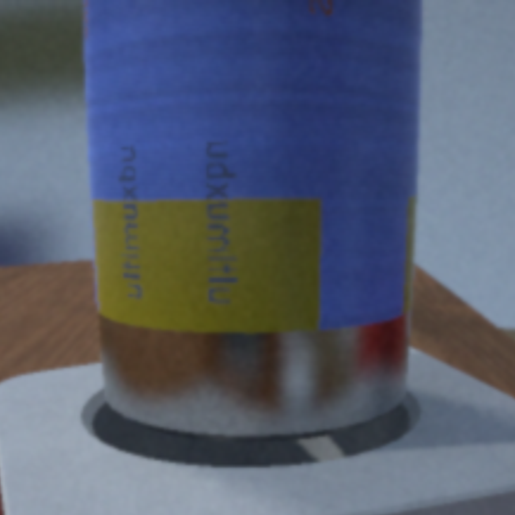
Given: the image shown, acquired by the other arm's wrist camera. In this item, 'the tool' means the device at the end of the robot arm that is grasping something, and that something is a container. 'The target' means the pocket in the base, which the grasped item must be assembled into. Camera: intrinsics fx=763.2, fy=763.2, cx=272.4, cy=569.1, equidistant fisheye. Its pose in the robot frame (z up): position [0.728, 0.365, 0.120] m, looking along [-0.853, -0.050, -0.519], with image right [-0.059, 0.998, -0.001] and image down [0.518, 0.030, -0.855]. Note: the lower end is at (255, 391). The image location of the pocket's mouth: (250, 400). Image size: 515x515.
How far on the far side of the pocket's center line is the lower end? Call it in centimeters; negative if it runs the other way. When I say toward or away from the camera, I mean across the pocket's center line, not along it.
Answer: -0.16

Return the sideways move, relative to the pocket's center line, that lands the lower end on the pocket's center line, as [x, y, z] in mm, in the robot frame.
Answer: [-1.5, -1.1, 0.0]

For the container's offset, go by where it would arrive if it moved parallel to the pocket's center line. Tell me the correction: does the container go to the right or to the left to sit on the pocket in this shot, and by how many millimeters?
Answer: To the left, 0.9 millimeters

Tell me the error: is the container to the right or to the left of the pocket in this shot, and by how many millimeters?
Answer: To the right, 0.9 millimeters

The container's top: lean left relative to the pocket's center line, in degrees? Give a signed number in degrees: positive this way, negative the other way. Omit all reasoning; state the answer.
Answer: 0

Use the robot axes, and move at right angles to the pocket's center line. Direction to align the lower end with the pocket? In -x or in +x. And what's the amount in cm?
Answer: -x, 0.15 cm

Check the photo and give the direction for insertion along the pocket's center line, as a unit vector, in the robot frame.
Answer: [0.00, 0.00, -1.00]
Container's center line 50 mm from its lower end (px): (253, 134)
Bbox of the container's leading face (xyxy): [115, 355, 394, 442]
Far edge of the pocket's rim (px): (250, 358)
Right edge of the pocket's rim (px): (407, 400)
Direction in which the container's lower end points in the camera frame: [0.00, 0.85, 0.52]
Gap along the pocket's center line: 0.24 cm
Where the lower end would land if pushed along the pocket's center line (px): (255, 402)
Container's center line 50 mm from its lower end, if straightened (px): (253, 134)
